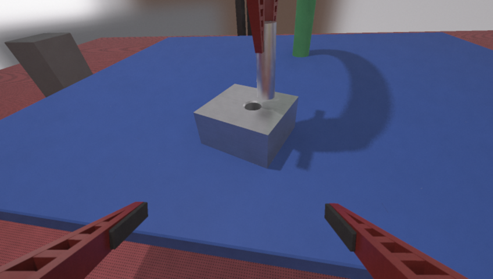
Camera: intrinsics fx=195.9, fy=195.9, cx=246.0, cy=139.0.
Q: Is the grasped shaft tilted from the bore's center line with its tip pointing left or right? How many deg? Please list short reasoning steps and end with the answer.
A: Tip at (266, 96)
50 mm back along its center line: (265, 56)
If it were straight, that would be at (266, 57)
The difference has a component of 0.8 px left
At about 0.85 px/mm, that's 0.8 / 0.85 = 0.9 mm
Its rear end leans asin(0.9 / 50) = 1° that way, so its tip points right
=> right, 1 degree
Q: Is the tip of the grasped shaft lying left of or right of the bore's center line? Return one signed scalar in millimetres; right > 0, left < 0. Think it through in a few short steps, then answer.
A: Tip at (266, 96), bore at (252, 105)
Gap along the axis ≈ 13.5 mm
Pushed straight in, it lands at (265, 105)
Its miss has a component of 13.0 px right
Scale that way ≈ 0.72 px/mm
Offset = 13.0 / 0.72 = 18.1 mm
=> 18.1
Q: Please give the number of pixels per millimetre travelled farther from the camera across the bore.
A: 0.4
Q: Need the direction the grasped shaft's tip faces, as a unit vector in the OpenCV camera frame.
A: [0.07, 0.80, 0.59]
